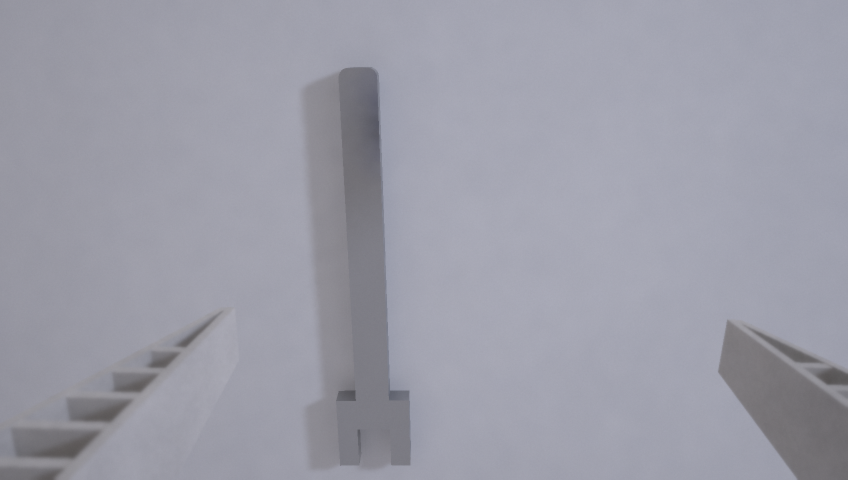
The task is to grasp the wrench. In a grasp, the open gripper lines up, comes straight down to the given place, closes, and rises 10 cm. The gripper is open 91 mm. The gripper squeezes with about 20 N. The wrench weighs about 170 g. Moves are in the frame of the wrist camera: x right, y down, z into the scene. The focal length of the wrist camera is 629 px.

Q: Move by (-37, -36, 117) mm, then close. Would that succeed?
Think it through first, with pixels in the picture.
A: Open fingertips: (232, 190) and (475, 196)
Their height above the table: 13 mm
Way in: clear.
Between the pads: nothing. They close 5 mm short of it.
Answer: No
